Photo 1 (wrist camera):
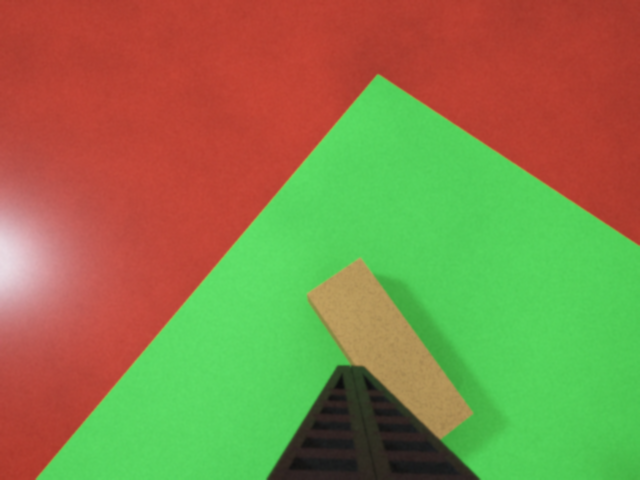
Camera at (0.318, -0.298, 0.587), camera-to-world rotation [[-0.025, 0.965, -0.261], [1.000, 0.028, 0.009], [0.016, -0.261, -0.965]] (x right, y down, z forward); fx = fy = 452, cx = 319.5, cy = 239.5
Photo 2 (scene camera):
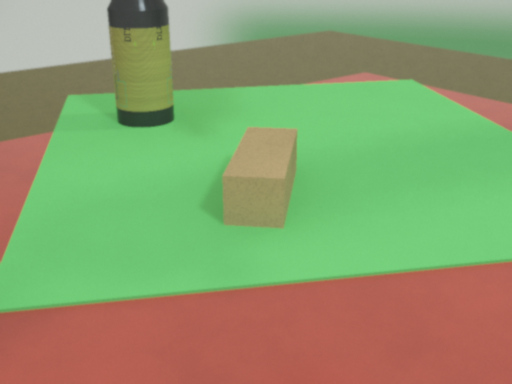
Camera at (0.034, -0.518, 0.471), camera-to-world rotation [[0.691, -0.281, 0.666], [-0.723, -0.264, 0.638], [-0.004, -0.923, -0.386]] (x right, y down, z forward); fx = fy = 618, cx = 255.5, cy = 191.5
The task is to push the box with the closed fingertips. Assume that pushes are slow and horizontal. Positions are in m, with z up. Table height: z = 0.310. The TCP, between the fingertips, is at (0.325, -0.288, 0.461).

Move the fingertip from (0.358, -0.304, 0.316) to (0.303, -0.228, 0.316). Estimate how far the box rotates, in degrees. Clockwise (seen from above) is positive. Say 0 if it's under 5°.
-51
